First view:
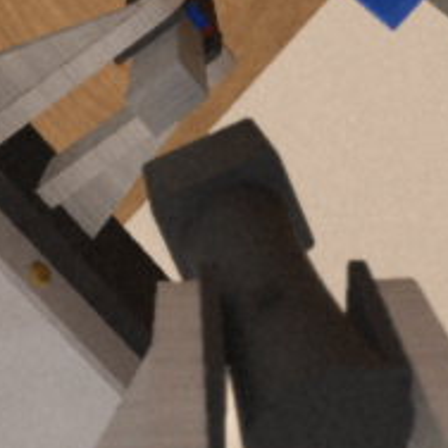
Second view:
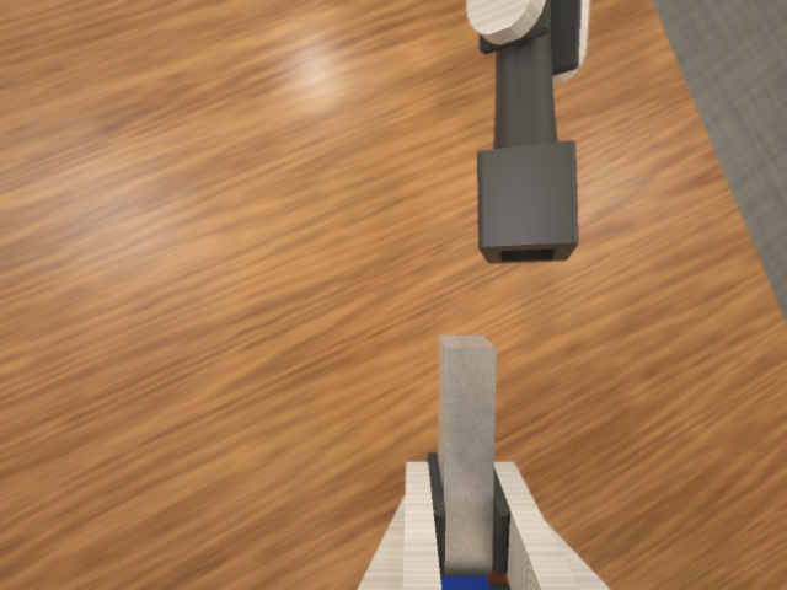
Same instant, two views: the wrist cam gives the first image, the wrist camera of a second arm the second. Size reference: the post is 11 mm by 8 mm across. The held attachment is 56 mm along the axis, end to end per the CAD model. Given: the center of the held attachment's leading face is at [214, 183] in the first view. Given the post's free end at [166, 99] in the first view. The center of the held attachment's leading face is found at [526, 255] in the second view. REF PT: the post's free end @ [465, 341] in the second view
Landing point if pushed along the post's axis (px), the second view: [524, 340]

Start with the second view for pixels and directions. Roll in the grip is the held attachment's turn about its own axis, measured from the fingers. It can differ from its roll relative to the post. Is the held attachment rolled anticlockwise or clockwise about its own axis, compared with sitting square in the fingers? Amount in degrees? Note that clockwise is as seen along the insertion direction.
Anticlockwise, 22 deg
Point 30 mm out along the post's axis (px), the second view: [467, 161]
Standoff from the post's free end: 14.6 mm

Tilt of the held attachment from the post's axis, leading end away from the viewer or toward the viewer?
Toward

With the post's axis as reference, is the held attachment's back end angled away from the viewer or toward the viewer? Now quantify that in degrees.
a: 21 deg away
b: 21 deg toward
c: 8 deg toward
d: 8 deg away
d
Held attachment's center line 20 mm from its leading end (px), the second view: [524, 140]
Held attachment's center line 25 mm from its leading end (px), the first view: [249, 259]

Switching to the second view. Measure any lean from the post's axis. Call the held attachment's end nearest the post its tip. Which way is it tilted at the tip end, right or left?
right

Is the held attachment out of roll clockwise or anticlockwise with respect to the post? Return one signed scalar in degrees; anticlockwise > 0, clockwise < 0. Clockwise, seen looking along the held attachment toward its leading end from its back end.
-16
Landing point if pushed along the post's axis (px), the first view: [210, 143]
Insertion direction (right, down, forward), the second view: [0.00, 1.00, 0.08]

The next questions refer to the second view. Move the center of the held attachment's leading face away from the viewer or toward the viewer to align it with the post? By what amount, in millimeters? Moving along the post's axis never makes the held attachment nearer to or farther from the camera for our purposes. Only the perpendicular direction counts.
Toward, 3.0 mm

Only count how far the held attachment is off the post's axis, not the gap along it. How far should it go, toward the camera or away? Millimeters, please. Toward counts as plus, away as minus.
+3.0 mm
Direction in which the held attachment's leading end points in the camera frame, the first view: [-0.13, -0.14, 0.98]
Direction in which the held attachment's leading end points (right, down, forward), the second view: [0.00, 1.00, -0.06]

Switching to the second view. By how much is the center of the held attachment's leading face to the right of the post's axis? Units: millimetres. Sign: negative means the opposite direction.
9.9

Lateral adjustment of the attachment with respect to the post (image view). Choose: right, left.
Left

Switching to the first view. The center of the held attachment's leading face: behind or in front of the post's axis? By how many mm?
Behind, 7.9 mm

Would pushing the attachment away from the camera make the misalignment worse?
Yes
